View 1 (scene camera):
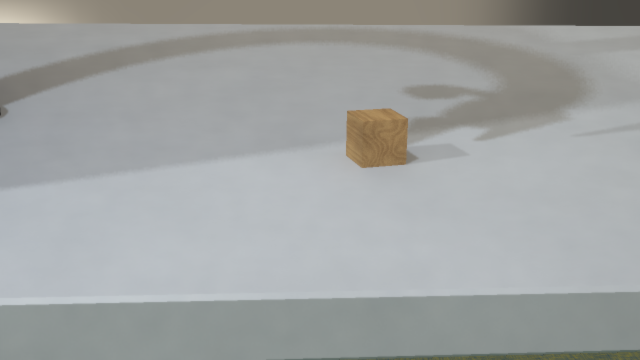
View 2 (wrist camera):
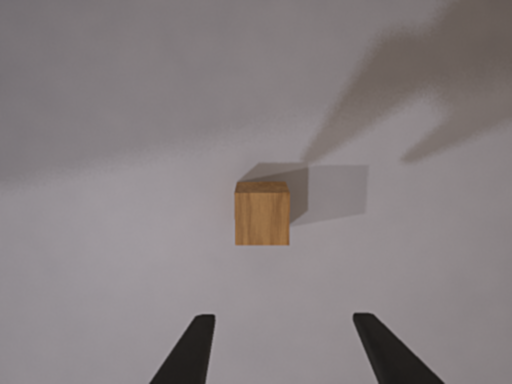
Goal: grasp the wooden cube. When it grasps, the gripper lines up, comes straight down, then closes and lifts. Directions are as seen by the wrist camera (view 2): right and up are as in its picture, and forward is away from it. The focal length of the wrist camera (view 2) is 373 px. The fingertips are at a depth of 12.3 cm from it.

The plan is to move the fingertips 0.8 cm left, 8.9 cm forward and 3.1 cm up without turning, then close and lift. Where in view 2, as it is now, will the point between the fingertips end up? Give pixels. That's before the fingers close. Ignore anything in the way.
[257, 210]

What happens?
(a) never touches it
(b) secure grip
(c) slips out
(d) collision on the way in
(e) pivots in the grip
b
